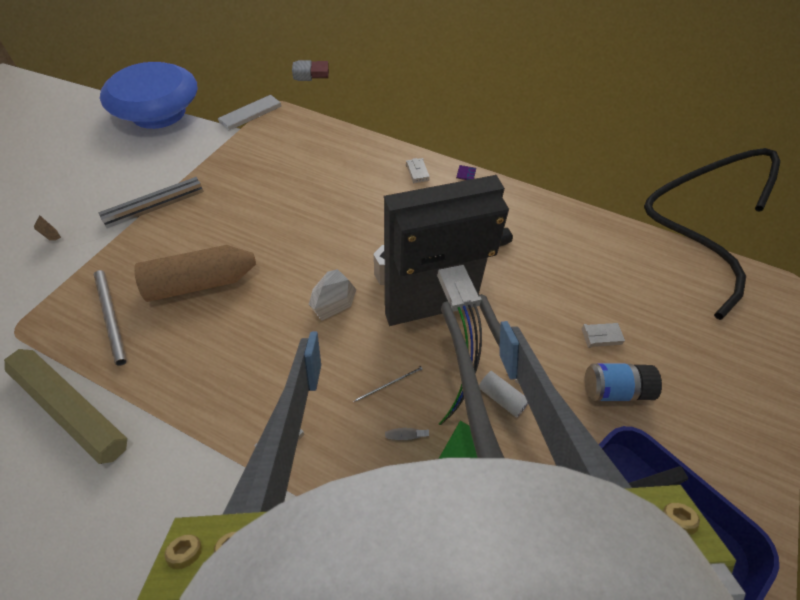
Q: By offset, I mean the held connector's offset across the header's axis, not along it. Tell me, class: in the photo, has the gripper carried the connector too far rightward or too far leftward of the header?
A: It has carried it too far rightward.
